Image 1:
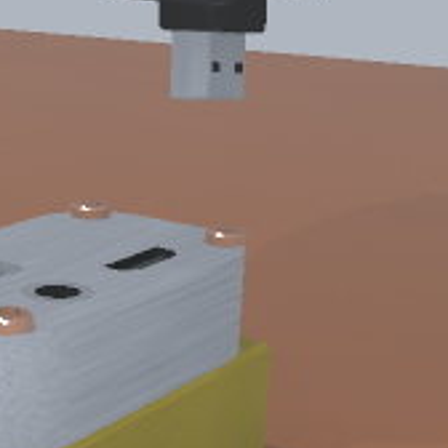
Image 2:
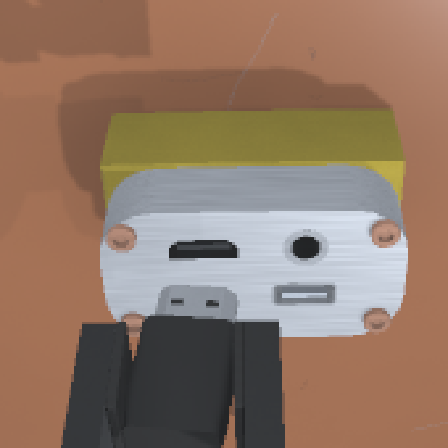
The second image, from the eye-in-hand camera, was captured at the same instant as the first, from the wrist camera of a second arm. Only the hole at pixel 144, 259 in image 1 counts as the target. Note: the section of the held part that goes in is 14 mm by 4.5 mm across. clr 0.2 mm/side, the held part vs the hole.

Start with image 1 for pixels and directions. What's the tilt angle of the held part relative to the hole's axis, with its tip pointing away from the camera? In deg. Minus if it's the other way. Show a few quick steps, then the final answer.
If it were straight, the held part would be seen about 81° from end-on
It's seen about 89° from end-on
Its rear end leans 89 - 81 = 8° further from the camera, so its tip points nearer to the camera
Answer: -8
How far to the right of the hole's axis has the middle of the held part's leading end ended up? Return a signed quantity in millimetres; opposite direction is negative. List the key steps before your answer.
Tip at x=211, y=99, hole at x=144, y=259
Gap along the axis ≈ 24.5 mm
Pushed straight in, it lands at x=201, y=273
Its miss has a component of 58.4 px to the right
Scale that way ≈ 7.06 px/mm
Offset = 58.4 / 7.06 = 8.3 mm
Answer: 8.3
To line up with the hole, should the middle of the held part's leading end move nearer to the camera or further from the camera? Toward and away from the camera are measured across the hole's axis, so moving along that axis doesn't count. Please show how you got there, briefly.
Image 1: tip at x=211, y=99, hole at x=144, y=259
Image 2: tip at x=199, y=293, hole at x=202, y=249
Let g be the gap along the axis, d the offset away from image 1's camera, and s the offset to the right in image 1
s ≈ 8.3 mm
In image 1 it looks 22.0 mm out along the axis: 0.96 g + 0.26 d - 0.01 s = 22.0
In image 2 it looks -0.3 mm across the axis (right is positive): -0.81 d - 0.59 s = -0.3
Solving: g = 24.5 mm, d = -5.7 mm
Answer: Further
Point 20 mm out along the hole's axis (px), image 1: x=150, y=121
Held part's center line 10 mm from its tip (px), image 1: x=213, y=24
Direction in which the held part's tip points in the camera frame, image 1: [-0.02, 0.99, 0.15]
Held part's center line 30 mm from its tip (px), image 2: x=173, y=432
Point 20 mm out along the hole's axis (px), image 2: x=199, y=316
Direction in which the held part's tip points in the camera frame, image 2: [0.07, -0.74, 0.67]
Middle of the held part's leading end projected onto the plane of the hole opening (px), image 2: x=203, y=210
